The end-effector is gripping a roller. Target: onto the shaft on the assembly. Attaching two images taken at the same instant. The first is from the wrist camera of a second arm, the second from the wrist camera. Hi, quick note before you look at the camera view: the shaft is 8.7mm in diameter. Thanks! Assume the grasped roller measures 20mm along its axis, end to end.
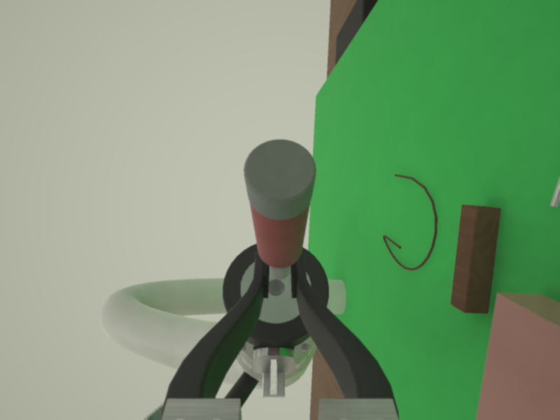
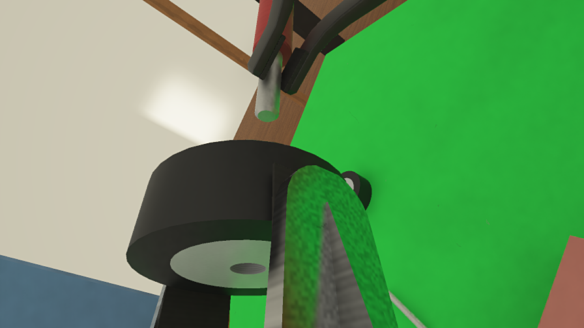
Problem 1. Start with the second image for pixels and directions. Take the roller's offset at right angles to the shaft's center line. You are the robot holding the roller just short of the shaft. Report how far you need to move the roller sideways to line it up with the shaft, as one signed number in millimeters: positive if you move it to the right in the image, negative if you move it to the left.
+1.9 mm
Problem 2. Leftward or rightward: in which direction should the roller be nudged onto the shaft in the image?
Rightward
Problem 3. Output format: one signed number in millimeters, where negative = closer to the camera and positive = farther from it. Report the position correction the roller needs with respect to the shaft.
1.0
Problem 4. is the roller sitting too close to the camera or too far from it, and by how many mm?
too close to the camera, 1.0 mm
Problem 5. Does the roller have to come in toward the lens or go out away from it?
out
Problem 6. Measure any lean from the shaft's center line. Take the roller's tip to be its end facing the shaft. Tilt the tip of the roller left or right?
Right
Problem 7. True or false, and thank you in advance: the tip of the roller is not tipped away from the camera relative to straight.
False
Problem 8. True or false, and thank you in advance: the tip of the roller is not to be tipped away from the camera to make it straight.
True
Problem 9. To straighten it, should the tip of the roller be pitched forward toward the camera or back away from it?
The tip should be pitched forward toward the camera.
